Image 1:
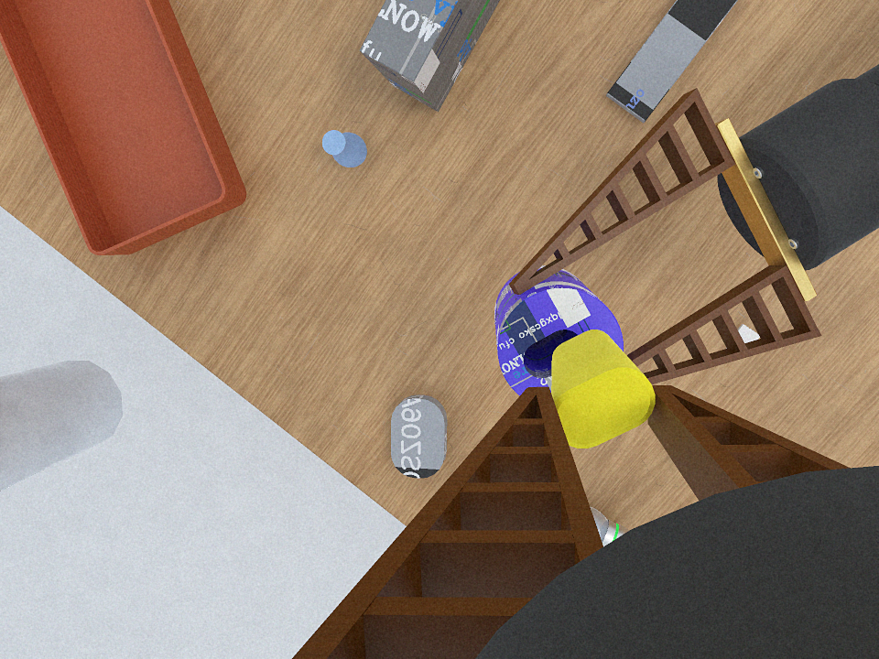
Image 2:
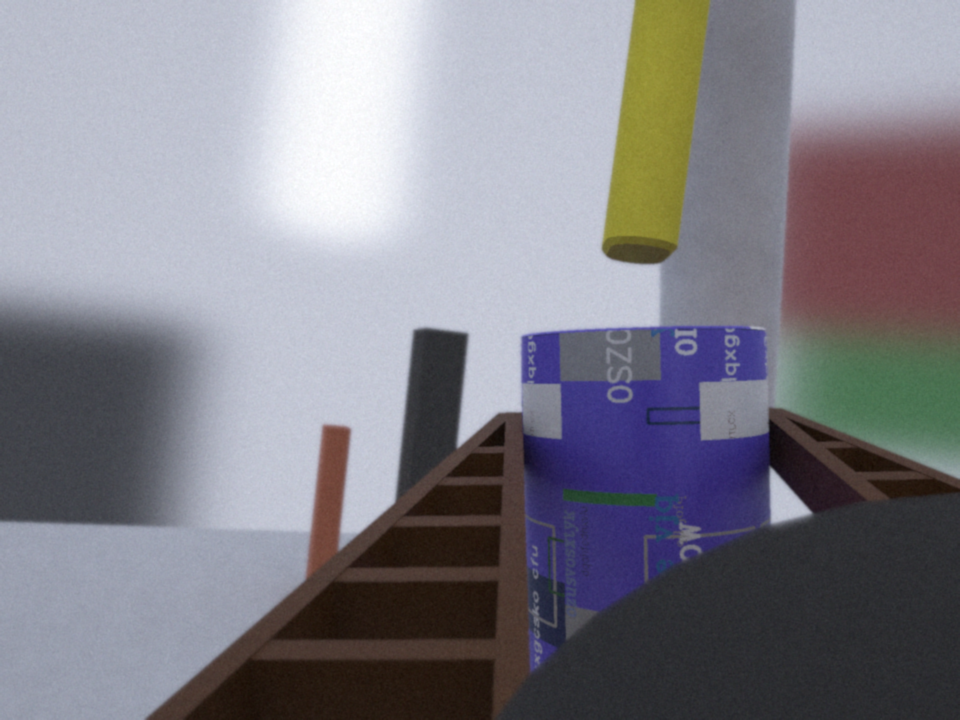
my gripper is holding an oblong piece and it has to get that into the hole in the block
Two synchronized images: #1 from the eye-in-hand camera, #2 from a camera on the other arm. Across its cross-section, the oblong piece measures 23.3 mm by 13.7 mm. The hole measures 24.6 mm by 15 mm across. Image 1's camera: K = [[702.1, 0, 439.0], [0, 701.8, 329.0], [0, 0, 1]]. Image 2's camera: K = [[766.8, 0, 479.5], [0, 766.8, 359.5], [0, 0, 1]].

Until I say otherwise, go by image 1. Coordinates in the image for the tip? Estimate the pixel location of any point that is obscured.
(582, 353)
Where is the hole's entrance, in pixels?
(553, 354)
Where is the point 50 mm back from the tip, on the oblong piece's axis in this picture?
(589, 372)
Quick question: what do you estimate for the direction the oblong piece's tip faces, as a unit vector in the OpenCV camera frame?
[0.16, -0.08, 0.98]
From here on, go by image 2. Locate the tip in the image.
(637, 254)
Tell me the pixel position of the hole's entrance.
(637, 333)
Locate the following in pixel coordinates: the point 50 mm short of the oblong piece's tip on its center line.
(670, 7)
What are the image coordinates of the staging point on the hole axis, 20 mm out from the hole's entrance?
(635, 238)
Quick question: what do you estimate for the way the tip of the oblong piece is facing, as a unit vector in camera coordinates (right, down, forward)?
[-0.14, 0.99, -0.03]
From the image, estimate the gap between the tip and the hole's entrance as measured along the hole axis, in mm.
15 mm
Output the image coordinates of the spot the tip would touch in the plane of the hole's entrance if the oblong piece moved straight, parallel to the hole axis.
(638, 331)
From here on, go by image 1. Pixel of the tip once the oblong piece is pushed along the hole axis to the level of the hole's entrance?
(576, 344)
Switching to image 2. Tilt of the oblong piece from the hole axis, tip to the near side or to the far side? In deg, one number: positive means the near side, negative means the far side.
3
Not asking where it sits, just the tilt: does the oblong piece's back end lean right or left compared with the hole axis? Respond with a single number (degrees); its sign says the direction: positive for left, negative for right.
-9
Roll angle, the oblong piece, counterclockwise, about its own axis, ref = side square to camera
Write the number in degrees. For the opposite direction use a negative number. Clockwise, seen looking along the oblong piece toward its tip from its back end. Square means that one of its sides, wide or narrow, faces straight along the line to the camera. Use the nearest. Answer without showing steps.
6
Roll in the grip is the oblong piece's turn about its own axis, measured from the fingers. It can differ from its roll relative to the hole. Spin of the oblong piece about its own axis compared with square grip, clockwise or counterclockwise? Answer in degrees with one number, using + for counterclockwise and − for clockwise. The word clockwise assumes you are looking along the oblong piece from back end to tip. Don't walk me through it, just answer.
27
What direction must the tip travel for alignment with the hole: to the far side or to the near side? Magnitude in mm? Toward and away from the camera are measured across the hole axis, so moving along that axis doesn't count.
Far side, 10 mm
